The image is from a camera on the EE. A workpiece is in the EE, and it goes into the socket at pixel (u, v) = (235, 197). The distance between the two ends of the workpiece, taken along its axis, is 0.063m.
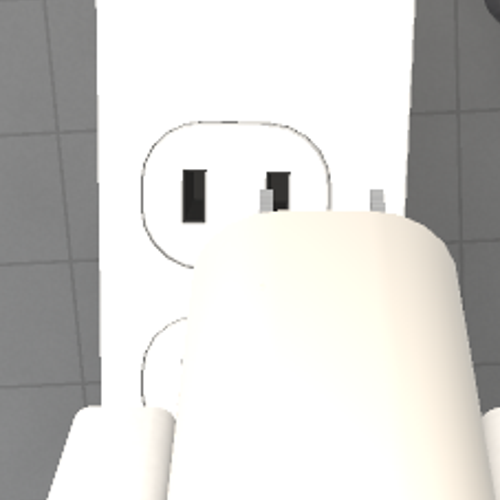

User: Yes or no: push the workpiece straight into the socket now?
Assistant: No. Tilt the workpiece's back end 21° up in the image, pivoting on its leading end. Shift the workpiece 12.6 mm left and 8.0 mm down in the image. Then slide it straight in.

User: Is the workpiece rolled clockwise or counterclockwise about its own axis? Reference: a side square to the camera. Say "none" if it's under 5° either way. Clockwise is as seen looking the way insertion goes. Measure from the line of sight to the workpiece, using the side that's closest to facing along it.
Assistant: none
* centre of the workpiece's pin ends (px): [321, 210]
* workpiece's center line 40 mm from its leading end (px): [328, 457]
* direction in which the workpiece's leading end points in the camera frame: [0.00, -0.58, 0.81]

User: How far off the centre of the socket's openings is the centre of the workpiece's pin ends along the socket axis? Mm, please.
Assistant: Unclear from nearly end-on: about 35 to 55 mm. A look from the side would help.
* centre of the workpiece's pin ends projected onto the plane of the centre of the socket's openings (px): [318, 146]
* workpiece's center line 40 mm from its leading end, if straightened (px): [326, 313]
